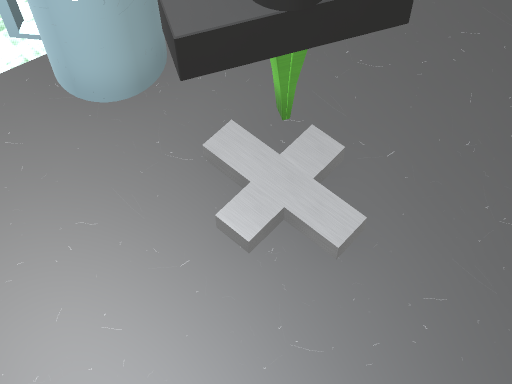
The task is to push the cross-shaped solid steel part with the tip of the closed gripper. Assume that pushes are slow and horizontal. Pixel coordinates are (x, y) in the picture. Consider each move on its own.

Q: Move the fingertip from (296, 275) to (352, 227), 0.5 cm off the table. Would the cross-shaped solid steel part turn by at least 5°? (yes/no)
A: yes

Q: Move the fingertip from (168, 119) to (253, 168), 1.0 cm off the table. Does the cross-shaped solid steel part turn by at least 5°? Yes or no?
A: No

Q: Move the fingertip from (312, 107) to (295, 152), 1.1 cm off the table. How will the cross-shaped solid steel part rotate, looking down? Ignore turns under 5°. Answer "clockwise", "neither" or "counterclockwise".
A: clockwise

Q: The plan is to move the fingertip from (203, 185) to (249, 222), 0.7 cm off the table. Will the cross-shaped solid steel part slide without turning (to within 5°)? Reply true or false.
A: false

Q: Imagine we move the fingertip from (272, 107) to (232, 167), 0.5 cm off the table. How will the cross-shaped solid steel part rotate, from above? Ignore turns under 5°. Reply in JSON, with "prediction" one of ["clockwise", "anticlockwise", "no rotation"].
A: {"prediction": "anticlockwise"}

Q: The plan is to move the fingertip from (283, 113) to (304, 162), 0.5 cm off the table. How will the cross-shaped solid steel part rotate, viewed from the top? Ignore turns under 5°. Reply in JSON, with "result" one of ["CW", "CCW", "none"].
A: {"result": "CW"}

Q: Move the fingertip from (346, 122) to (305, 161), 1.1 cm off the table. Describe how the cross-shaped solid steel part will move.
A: It slides along with almost no turn.

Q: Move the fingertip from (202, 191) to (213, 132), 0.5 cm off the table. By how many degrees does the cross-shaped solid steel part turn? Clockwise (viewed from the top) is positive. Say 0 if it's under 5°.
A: 14

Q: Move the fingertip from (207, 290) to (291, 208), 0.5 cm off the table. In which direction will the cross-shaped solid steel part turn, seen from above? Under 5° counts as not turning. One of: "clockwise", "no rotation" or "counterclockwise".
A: counterclockwise

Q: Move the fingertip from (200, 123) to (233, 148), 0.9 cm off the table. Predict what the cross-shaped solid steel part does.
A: It slides along with almost no turn.

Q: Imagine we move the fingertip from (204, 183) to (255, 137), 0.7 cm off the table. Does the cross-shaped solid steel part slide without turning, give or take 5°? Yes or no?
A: No

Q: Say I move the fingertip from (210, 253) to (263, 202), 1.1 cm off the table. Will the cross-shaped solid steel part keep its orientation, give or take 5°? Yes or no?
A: Yes

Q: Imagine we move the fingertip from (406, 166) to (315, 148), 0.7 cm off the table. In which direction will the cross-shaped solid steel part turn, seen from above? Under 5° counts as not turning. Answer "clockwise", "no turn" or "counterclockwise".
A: counterclockwise

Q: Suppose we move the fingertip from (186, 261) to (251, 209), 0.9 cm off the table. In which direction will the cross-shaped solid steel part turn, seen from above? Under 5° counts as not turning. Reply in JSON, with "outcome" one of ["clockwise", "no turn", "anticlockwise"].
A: {"outcome": "no turn"}
